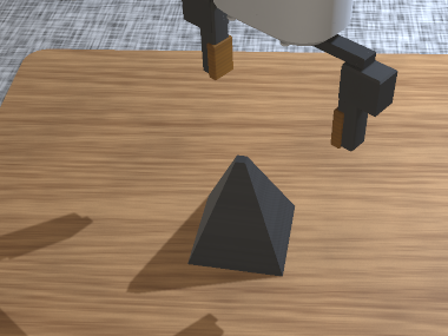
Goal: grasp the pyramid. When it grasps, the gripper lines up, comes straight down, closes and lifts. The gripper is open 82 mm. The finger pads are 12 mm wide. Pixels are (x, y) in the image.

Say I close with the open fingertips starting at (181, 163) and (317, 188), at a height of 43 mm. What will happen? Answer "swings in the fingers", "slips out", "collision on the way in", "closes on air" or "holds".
holds
